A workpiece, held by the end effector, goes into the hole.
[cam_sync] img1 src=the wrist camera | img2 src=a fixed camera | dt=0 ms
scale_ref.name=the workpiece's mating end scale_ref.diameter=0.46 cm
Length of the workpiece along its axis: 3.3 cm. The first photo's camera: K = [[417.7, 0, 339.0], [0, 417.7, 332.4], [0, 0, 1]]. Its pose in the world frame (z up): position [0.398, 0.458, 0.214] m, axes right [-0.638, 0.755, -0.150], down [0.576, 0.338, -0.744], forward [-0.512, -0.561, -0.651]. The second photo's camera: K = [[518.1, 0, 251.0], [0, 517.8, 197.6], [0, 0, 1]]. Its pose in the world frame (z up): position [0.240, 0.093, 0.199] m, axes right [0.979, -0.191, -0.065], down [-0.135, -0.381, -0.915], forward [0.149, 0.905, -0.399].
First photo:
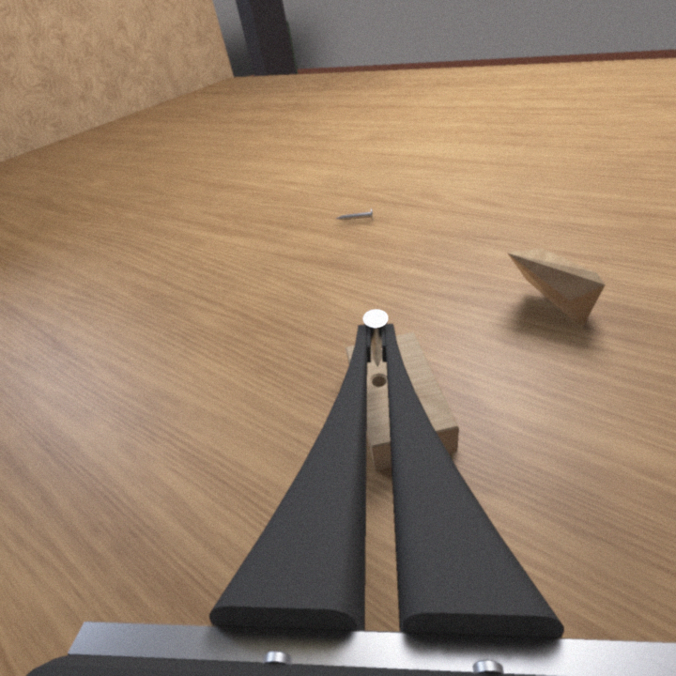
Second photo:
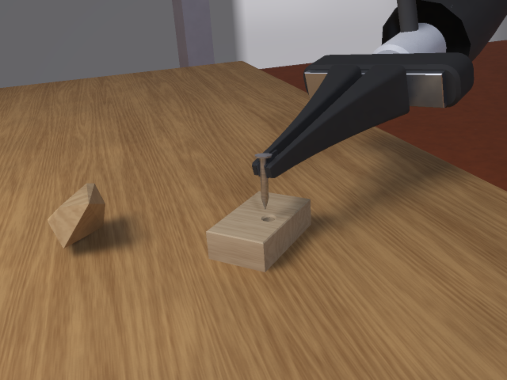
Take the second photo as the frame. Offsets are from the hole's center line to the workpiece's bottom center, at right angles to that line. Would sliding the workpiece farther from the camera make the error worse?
No
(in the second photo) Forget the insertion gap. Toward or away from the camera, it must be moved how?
Away from the camera
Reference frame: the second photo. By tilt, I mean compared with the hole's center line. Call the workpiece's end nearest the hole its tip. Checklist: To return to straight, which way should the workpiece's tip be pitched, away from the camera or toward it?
The tip should be pitched 7° away from the camera.
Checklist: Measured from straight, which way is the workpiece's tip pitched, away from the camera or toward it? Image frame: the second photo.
The tip is pitched 7° toward the camera.
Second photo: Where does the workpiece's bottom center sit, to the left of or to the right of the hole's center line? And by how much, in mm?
1.8 mm left
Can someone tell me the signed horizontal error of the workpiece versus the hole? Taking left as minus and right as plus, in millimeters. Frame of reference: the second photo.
-1.8 mm
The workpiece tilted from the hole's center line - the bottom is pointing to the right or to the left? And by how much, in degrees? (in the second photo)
1 deg left
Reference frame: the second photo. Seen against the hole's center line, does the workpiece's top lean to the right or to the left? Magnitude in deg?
1 deg right
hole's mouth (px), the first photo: (378, 380)
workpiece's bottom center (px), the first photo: (377, 366)
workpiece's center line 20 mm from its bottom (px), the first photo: (376, 338)
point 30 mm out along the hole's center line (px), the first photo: (372, 334)
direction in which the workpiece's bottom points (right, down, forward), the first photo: [0.09, 0.68, 0.73]
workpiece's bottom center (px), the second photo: (265, 209)
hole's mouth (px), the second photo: (268, 218)
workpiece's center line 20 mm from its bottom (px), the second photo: (264, 176)
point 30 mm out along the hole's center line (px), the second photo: (266, 171)
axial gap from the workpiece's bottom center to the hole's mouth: 6.9 mm
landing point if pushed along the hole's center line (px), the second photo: (265, 219)
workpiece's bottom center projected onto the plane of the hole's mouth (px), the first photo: (378, 376)
